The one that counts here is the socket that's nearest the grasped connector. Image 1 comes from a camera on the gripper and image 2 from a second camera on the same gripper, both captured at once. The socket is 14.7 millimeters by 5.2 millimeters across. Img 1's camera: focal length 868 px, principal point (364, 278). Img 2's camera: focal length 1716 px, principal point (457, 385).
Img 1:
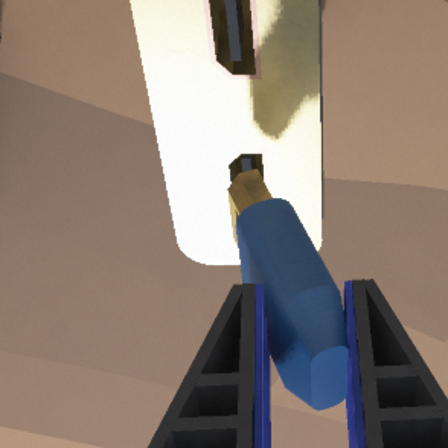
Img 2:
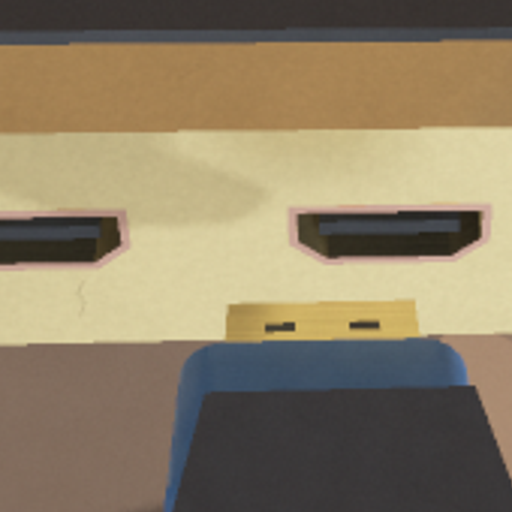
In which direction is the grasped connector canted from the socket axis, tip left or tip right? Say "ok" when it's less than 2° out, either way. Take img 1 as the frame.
left
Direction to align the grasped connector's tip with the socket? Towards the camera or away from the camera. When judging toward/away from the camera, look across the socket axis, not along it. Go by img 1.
away
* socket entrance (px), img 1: (248, 189)
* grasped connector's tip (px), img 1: (245, 208)
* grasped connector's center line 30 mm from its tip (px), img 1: (325, 370)
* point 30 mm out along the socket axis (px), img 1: (239, 347)
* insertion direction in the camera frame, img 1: [-0.05, -0.76, 0.65]
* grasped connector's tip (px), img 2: (322, 326)
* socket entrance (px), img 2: (389, 234)
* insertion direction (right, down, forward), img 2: [-0.07, -0.77, 0.63]
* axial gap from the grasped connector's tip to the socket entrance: 9.9 mm
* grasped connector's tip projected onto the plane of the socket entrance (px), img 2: (319, 232)
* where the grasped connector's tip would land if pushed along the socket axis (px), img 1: (247, 161)
